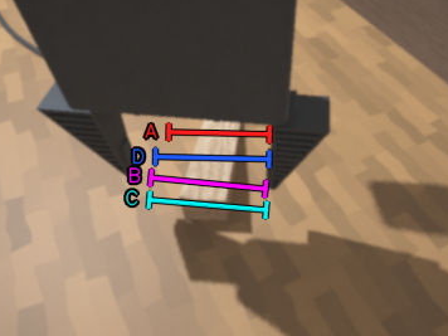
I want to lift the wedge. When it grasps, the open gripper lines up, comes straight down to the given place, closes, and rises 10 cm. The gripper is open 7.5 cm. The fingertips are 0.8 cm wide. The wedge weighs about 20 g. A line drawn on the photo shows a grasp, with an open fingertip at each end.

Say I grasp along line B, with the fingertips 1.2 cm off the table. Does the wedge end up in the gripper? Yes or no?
Yes
